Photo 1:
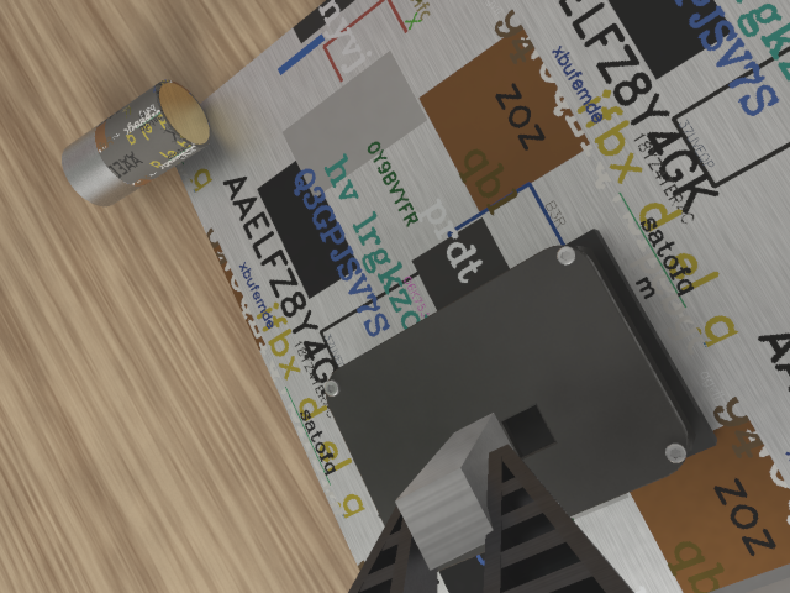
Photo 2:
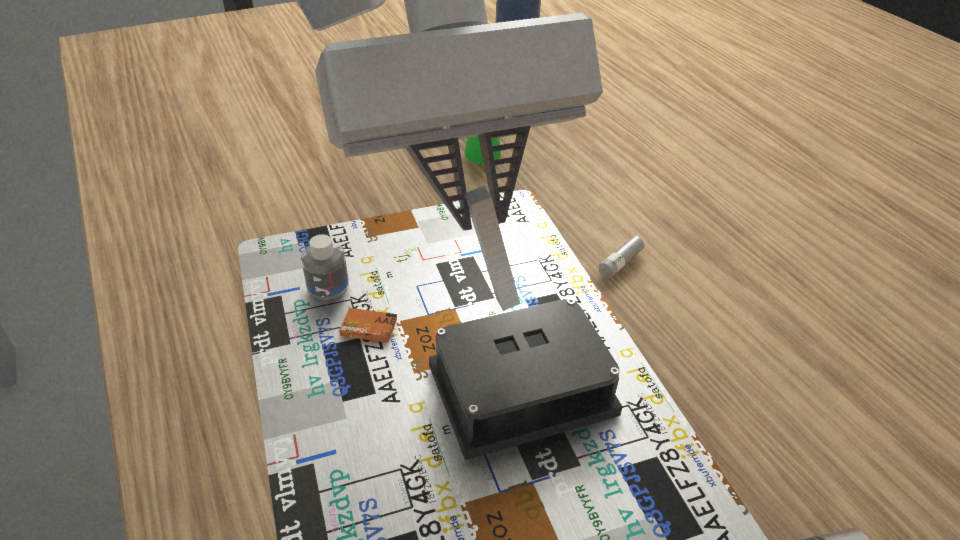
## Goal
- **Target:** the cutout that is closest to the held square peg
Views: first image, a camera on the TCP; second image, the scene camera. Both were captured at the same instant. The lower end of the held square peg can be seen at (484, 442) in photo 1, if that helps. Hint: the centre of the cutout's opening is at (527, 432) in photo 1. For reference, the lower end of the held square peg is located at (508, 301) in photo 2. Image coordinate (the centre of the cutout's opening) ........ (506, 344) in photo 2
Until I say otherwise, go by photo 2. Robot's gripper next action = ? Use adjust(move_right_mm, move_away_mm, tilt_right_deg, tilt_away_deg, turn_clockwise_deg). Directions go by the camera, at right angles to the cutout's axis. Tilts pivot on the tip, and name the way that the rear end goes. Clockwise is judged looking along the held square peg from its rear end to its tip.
adjust(0.9, 5.8, 14, 3, 0)
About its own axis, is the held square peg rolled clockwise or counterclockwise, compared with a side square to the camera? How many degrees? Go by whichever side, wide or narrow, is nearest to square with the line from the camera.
Counterclockwise, 10°
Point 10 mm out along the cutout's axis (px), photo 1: (519, 437)
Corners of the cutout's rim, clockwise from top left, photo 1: (500, 422), (535, 405), (554, 442), (519, 458)
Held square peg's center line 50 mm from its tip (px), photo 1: (466, 477)
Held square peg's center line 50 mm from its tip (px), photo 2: (491, 242)
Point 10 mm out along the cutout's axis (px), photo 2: (507, 334)
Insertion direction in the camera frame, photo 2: [-0.02, 0.75, 0.66]
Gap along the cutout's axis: 46 mm
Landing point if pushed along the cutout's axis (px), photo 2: (504, 351)
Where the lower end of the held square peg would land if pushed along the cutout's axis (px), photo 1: (528, 414)
